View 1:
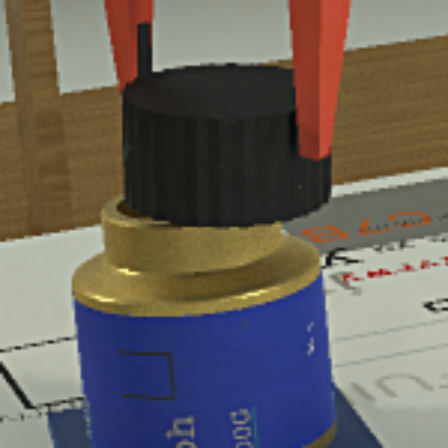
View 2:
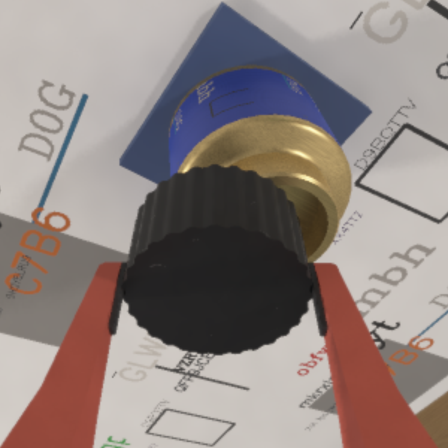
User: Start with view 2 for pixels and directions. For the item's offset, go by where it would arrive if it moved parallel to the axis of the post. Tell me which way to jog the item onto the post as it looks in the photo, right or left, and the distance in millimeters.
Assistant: Right, 19 millimeters
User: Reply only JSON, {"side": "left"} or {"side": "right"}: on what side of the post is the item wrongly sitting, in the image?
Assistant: {"side": "left"}
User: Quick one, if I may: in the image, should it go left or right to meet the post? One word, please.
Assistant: right
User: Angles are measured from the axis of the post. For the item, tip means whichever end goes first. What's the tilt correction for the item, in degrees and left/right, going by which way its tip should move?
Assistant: 5.9° left
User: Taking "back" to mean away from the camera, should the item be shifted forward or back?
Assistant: back
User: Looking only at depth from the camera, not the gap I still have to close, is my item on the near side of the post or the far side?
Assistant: It's on the near side.
